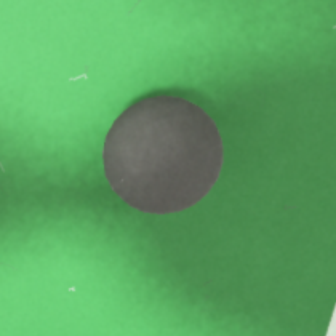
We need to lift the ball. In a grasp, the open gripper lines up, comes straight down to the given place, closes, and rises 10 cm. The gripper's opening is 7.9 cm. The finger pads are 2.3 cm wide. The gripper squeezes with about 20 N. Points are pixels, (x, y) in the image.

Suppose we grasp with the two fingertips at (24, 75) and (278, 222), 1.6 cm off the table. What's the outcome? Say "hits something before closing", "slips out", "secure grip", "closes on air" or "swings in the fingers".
secure grip
